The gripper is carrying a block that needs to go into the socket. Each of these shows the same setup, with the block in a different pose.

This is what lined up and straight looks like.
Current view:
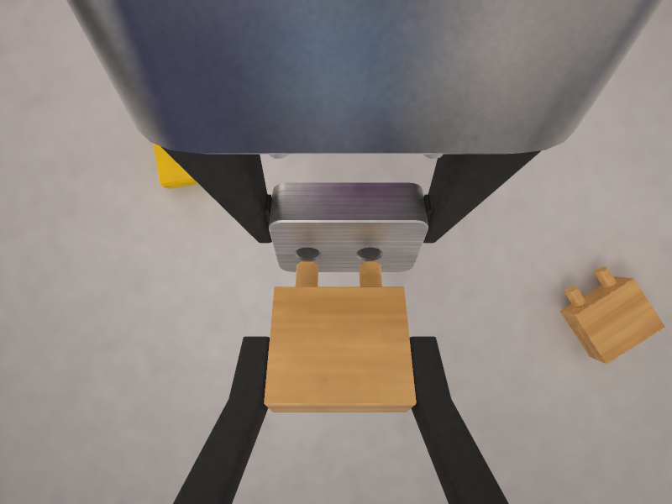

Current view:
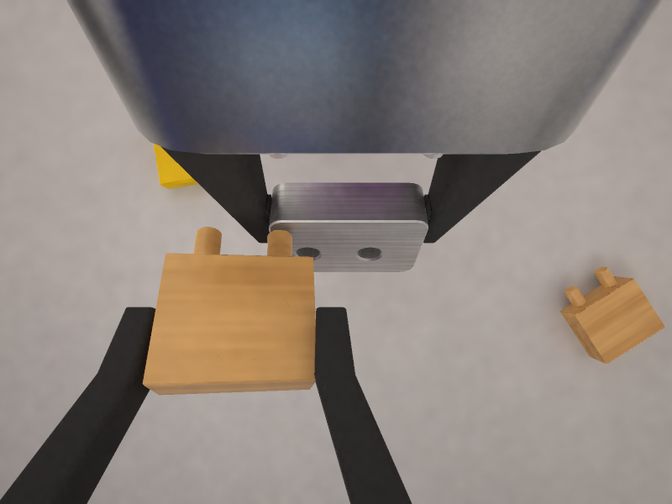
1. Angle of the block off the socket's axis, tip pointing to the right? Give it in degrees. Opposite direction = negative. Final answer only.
-4
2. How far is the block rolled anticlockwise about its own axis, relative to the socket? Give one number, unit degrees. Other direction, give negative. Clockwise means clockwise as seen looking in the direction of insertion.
-10
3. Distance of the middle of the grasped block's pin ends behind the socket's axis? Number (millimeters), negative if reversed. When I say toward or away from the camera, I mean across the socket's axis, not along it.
-12.2
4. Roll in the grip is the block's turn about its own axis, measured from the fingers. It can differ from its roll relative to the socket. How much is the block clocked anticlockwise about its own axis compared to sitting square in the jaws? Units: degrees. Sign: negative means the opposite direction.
-10
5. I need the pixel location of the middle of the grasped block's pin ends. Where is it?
(245, 233)
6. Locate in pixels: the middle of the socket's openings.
(338, 254)

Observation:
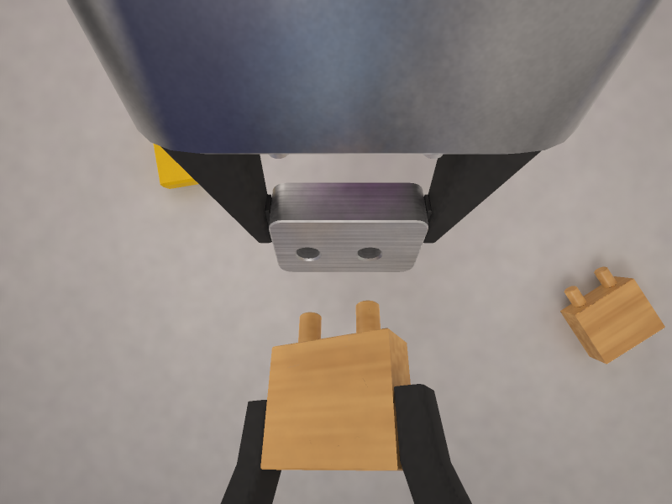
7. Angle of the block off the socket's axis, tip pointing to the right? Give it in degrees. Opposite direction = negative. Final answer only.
1
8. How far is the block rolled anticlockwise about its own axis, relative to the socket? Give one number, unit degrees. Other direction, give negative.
29
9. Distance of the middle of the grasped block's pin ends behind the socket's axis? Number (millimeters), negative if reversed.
4.1
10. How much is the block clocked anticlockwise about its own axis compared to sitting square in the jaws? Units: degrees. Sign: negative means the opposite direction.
0
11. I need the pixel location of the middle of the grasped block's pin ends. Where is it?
(338, 310)
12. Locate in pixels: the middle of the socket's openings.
(338, 254)

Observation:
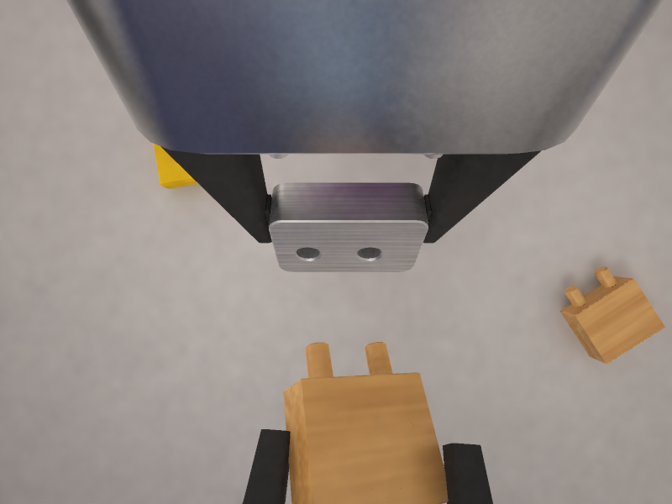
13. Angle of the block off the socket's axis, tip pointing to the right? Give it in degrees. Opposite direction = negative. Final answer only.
-9
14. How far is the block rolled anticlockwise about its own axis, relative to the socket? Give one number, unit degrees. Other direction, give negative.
-25
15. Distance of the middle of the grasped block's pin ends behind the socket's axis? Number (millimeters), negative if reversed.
7.2
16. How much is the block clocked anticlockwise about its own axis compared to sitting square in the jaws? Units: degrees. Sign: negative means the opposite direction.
-25
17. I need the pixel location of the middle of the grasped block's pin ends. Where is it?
(347, 345)
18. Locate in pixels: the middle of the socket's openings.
(338, 254)

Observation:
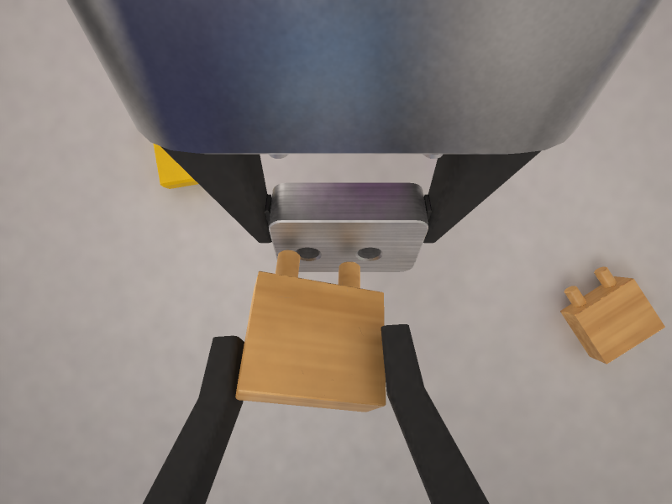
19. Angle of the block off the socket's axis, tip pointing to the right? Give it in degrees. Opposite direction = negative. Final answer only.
3
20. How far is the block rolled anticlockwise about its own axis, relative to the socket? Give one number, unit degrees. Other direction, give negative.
-16
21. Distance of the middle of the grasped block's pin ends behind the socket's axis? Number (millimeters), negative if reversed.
-0.8
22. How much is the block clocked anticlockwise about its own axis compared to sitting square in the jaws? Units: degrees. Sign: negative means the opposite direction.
-24
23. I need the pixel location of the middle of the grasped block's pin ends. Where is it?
(320, 260)
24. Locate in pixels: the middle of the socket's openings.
(338, 254)

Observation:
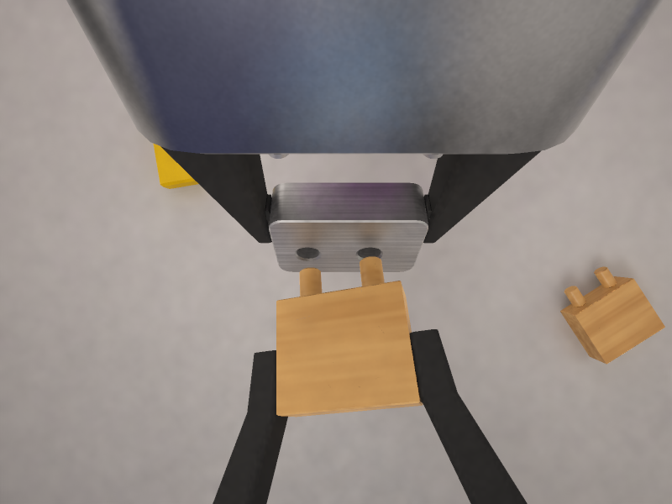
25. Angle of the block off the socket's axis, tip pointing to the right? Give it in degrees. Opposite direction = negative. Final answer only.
-4
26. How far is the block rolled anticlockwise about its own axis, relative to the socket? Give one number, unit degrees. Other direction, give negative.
16
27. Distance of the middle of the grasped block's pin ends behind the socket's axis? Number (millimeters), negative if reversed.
0.1
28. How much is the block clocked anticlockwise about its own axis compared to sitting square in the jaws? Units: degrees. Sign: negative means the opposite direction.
0
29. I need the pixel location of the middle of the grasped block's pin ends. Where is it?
(339, 265)
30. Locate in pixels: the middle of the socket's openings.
(338, 254)

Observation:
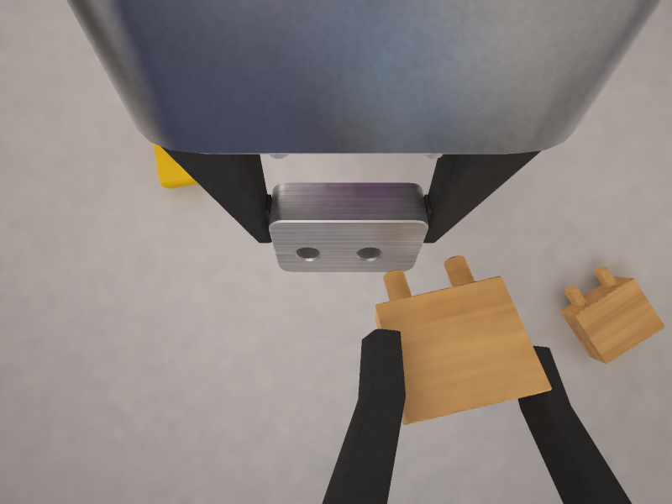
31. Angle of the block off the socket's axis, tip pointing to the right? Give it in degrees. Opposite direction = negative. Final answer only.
-11
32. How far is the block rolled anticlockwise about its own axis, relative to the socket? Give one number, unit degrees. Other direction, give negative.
6
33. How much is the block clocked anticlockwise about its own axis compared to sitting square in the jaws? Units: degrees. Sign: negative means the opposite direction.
24
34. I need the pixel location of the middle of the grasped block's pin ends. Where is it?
(423, 266)
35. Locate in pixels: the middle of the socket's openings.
(338, 254)

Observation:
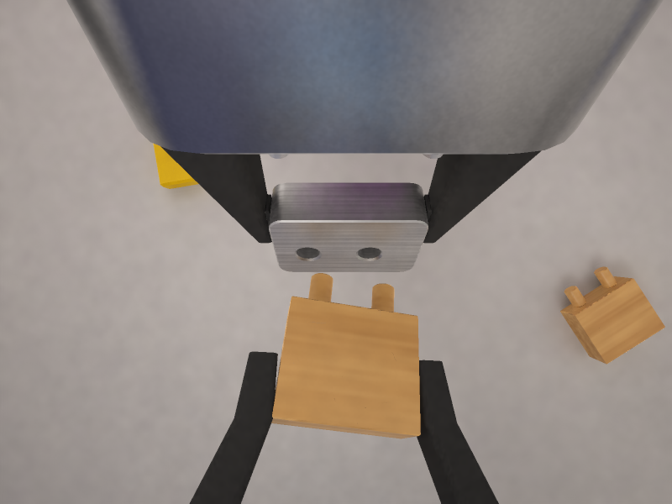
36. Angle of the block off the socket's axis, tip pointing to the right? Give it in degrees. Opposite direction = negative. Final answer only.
5
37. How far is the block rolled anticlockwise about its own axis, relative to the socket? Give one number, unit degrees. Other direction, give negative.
-10
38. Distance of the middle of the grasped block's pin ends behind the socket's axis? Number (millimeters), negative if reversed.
3.1
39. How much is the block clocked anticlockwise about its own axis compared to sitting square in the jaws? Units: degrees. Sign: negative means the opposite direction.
0
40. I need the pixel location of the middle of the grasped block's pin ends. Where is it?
(353, 282)
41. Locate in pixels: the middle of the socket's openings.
(338, 254)
